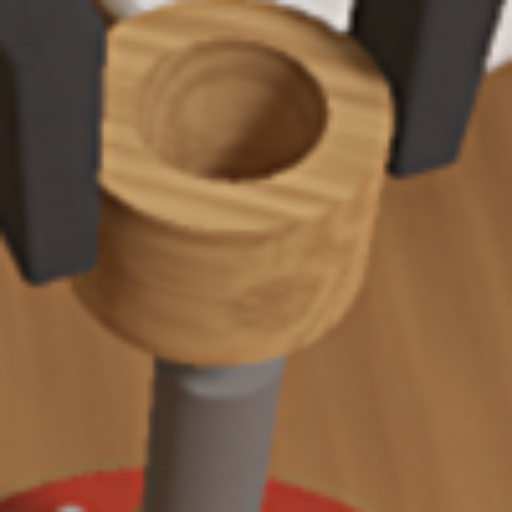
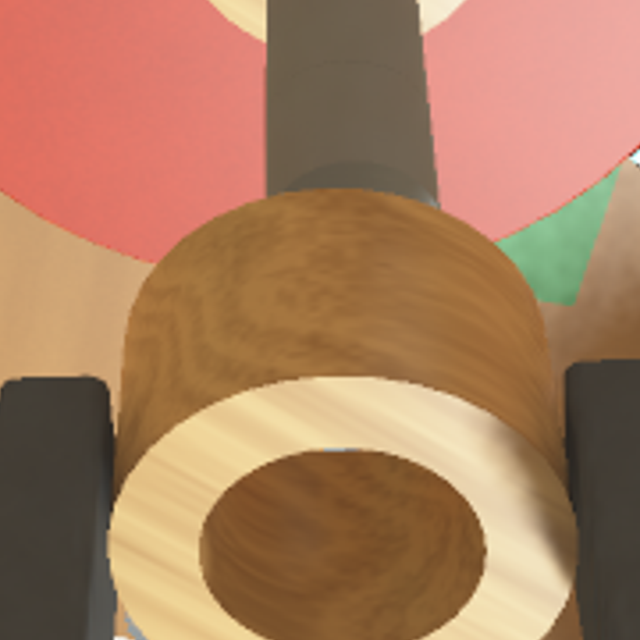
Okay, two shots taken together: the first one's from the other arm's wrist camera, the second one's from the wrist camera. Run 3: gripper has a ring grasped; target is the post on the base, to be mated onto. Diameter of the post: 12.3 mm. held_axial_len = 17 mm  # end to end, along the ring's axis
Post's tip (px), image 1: [220, 346]
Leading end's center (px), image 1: [212, 250]
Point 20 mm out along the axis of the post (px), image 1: [239, 198]
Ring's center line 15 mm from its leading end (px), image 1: [227, 129]
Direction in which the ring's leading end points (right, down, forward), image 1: [0.04, 0.50, 0.86]
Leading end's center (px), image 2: [334, 354]
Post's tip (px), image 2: [353, 232]
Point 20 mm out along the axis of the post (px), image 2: [364, 433]
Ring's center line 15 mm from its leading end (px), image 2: [340, 525]
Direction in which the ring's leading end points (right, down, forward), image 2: [0.05, -0.51, 0.86]
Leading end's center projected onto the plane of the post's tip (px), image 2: [329, 226]
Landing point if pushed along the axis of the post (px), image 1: [201, 347]
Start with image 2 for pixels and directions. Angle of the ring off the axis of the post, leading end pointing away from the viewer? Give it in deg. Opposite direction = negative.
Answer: 0
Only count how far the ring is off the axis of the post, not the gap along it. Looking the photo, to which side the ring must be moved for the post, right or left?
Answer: Right
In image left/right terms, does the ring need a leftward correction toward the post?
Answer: No
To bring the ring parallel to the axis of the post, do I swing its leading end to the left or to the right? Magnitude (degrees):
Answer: 0°
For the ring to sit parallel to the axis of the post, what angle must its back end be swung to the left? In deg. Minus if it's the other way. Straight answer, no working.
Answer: 0
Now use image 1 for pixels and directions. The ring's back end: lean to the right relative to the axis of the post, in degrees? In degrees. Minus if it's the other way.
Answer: 0
